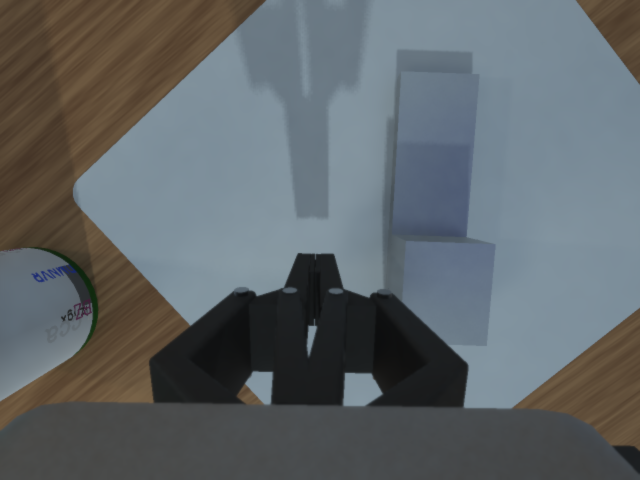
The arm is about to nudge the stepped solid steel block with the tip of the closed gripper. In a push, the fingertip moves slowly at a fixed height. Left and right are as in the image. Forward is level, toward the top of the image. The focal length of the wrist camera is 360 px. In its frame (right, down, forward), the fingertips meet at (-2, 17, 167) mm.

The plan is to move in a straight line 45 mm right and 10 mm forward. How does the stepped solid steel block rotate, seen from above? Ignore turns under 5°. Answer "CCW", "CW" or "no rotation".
no rotation

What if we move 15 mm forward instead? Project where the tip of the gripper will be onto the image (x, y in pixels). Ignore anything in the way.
(315, 244)

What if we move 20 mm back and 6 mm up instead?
(315, 324)
